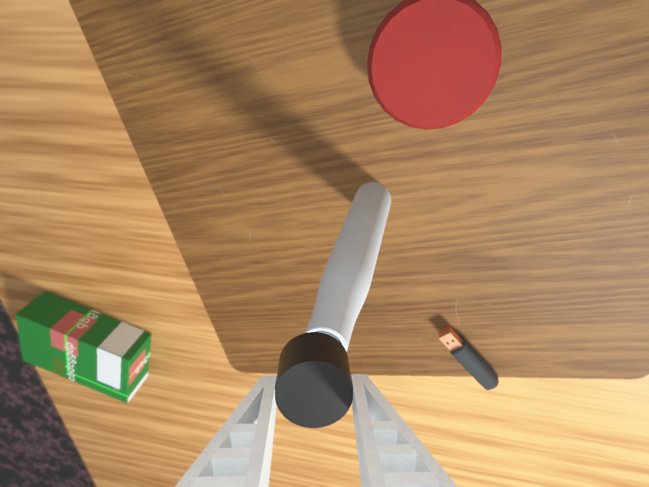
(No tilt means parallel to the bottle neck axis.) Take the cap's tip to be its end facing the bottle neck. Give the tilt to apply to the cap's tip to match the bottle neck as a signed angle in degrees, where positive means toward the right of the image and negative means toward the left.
+10.7°

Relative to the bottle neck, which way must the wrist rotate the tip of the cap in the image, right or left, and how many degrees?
Right, 10.7 degrees

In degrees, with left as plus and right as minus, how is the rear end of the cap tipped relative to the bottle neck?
-10.7°

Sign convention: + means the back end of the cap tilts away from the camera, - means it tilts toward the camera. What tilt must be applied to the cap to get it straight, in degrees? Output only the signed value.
+18.0

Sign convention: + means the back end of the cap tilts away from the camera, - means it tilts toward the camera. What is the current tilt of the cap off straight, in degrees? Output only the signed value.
-18.0

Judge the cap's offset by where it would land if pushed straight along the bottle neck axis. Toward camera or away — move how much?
7.5 mm away from the camera.

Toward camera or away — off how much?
7.5 mm toward the camera.
